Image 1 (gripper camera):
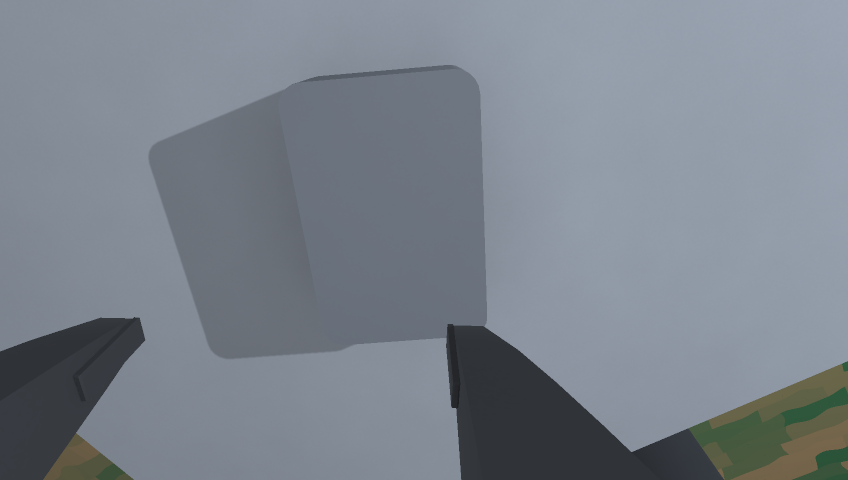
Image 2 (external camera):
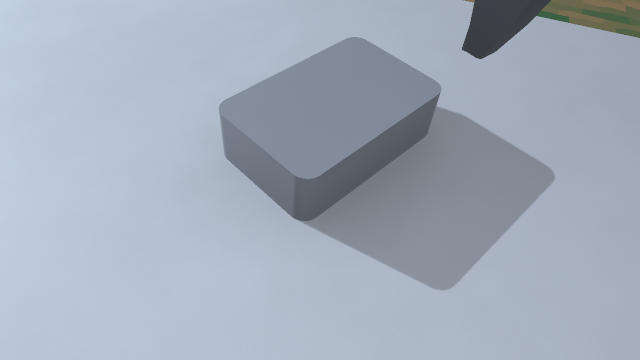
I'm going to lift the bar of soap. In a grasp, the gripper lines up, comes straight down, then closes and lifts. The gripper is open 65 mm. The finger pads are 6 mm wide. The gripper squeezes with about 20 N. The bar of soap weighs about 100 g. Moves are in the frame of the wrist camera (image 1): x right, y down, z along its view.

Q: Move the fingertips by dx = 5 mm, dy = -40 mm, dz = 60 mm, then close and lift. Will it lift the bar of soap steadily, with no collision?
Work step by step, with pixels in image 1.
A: Open fingertips: (266, 179) and (453, 184)
Their height above the table: 5 mm
Way in: a finger hits the bar of soap at (458, 211).
Answer: No

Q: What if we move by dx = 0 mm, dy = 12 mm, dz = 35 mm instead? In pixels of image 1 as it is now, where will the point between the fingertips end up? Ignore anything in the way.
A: (328, 347)

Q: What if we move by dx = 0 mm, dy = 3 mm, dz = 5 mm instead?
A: (303, 340)
